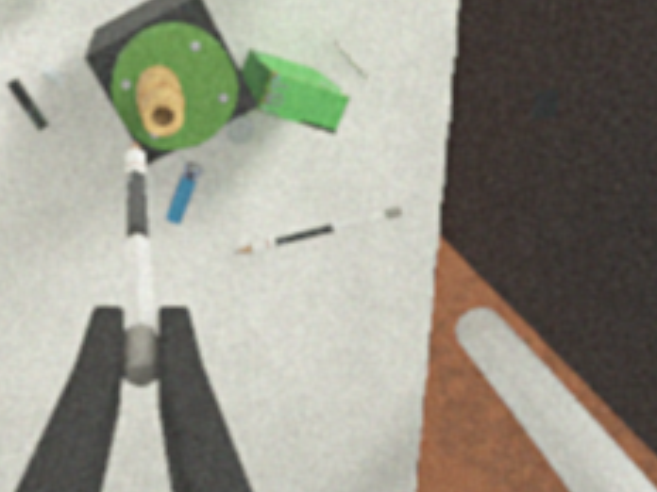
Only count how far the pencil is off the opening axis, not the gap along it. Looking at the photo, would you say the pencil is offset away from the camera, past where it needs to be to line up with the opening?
No
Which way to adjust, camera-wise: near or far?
Far.
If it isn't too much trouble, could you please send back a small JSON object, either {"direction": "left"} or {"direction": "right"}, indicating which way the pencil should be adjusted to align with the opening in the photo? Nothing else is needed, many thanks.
{"direction": "right"}
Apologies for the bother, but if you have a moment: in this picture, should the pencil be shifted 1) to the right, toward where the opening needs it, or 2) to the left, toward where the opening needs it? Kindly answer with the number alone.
1
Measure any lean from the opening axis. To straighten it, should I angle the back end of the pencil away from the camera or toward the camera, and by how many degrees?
Toward the camera, 4 degrees
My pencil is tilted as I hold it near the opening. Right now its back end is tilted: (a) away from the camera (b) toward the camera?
a
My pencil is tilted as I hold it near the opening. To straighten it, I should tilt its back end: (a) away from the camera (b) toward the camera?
b
